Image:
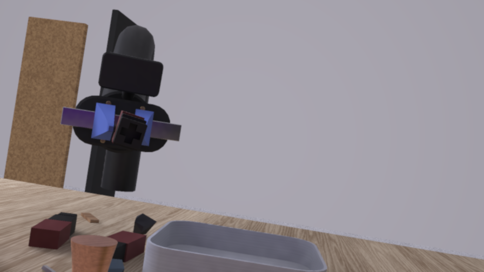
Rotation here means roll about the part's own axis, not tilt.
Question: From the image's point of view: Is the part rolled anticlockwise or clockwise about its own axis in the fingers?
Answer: clockwise
